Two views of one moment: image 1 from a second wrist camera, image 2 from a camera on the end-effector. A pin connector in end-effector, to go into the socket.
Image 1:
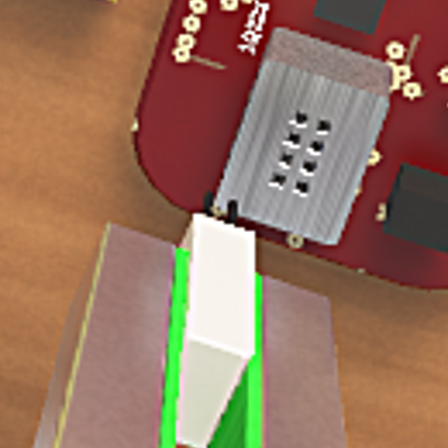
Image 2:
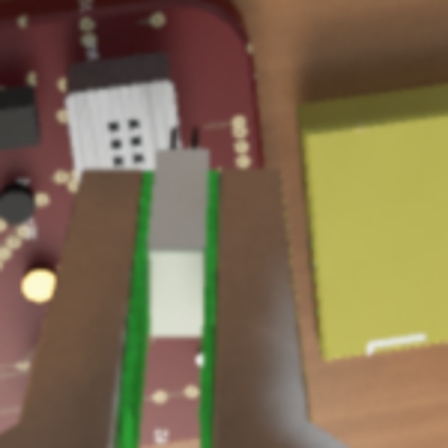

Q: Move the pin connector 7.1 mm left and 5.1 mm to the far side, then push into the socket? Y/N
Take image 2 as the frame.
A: No. Tilt the pin connector's back end 7° right, pivoting on its tip. Turn it 5° counterclockwise, as seen from its back end. Then make that move, and guide it straight in.
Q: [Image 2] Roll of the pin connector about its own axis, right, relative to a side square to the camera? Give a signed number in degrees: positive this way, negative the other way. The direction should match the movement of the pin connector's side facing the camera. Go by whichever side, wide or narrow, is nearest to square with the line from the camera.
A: -4
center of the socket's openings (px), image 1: [300, 154]
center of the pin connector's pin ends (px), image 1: [206, 229]
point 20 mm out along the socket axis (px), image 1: [279, 259]
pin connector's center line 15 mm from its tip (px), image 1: [200, 319]
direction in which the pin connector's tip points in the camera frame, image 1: [0.00, -0.36, 0.93]
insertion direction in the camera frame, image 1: [0.11, -0.34, 0.93]
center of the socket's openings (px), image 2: [127, 151]
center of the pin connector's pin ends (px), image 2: [185, 157]
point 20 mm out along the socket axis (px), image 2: [135, 243]
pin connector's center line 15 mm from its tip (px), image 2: [180, 232]
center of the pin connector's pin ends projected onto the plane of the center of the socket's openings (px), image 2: [178, 109]
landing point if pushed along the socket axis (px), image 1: [222, 172]
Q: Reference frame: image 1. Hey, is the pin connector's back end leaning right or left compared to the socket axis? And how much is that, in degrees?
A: 7° right
